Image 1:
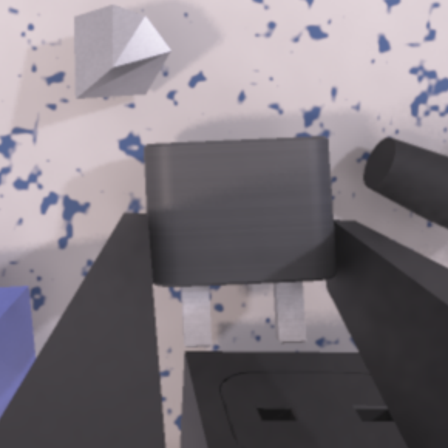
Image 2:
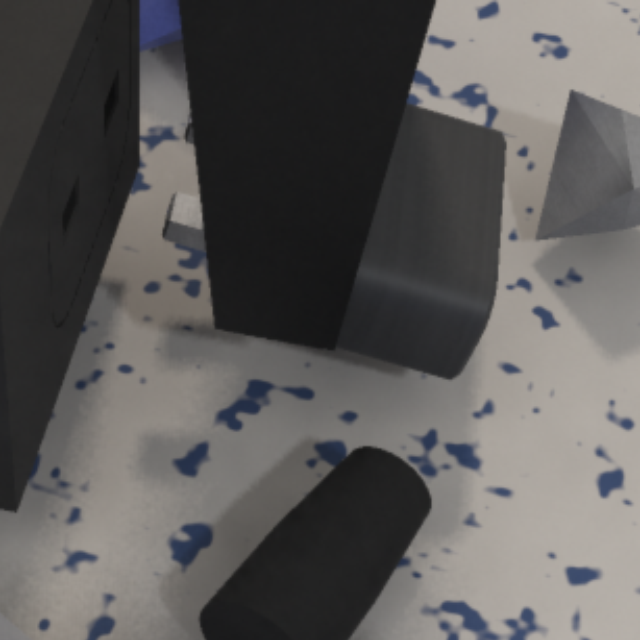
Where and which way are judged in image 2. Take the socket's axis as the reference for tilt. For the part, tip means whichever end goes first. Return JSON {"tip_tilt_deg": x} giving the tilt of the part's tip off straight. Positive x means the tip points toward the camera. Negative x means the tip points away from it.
{"tip_tilt_deg": 11.5}
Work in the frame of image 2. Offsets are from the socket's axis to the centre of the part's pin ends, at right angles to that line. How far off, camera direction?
21.3 mm too far from the camera.
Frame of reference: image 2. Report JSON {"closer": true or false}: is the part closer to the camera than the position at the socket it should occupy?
{"closer": false}
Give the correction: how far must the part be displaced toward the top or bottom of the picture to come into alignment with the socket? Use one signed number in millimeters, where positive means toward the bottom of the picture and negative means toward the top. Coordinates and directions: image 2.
+0.7 mm
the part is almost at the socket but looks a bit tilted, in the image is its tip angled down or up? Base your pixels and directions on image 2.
its tip is angled up.
